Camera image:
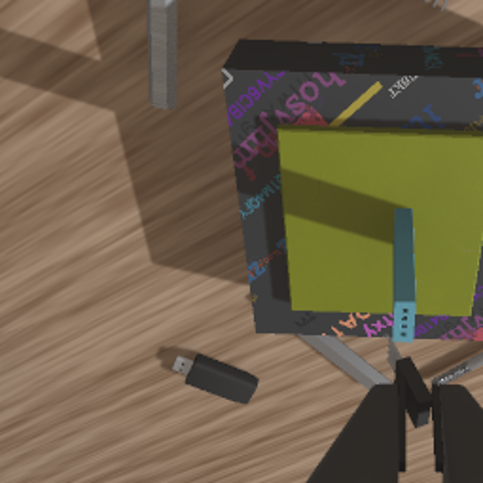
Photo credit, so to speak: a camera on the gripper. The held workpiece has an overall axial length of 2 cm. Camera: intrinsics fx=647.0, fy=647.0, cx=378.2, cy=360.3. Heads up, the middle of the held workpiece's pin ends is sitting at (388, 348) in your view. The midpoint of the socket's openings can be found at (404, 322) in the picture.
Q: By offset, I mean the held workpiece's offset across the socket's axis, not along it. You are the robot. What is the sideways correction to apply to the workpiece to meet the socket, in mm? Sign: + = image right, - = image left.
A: +3.8 mm
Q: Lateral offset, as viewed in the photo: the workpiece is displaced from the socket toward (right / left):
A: Left
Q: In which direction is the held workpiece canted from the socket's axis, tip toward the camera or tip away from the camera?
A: toward
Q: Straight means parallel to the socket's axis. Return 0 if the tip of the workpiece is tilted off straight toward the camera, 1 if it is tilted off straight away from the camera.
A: 0
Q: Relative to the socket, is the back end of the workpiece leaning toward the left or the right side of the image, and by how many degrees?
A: Toward the right side, 24 degrees
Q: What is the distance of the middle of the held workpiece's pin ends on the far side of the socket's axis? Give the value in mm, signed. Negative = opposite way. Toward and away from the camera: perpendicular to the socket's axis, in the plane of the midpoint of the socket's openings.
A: 2.0
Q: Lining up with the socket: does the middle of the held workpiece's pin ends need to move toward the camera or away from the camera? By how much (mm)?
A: toward, 2.0 mm
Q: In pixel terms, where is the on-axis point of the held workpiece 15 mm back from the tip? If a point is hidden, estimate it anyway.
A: (414, 396)
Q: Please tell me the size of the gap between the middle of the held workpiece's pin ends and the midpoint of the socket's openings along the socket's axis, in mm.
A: 7.5 mm
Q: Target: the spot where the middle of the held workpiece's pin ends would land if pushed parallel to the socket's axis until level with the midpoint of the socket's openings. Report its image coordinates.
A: (389, 328)
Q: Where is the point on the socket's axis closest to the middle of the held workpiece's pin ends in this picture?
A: (404, 342)
